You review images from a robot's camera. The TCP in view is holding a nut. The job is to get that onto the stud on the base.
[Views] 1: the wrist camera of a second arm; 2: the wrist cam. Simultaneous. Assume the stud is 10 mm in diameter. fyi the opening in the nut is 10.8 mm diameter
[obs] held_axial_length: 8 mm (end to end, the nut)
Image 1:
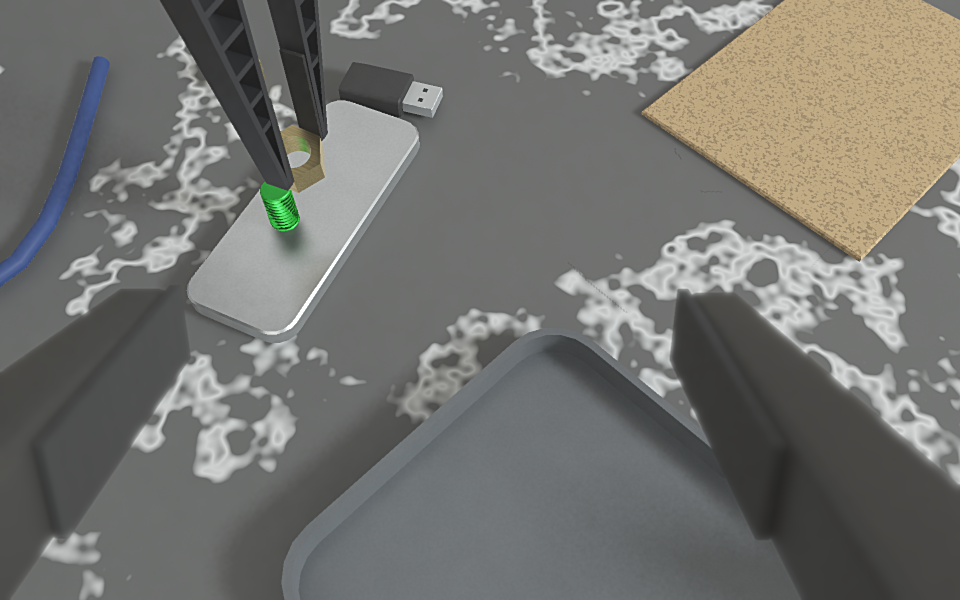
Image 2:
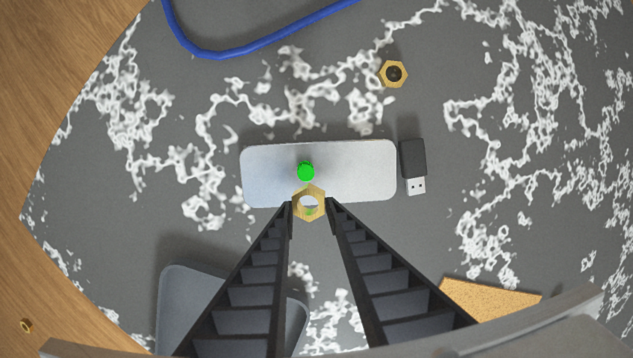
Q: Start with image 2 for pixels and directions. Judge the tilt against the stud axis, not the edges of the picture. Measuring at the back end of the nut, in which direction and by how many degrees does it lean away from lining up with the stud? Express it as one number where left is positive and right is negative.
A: +10°
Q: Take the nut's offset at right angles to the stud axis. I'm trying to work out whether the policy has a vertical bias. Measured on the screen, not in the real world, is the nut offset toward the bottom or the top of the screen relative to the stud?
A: Bottom
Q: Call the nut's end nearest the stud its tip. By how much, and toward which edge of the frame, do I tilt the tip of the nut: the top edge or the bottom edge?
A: 6° toward the bottom edge
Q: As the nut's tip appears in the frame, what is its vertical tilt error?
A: Tip tilted up
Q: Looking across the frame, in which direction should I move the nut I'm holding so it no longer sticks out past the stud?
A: To the left.
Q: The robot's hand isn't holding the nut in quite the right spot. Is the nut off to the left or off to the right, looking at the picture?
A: It's off to the right.
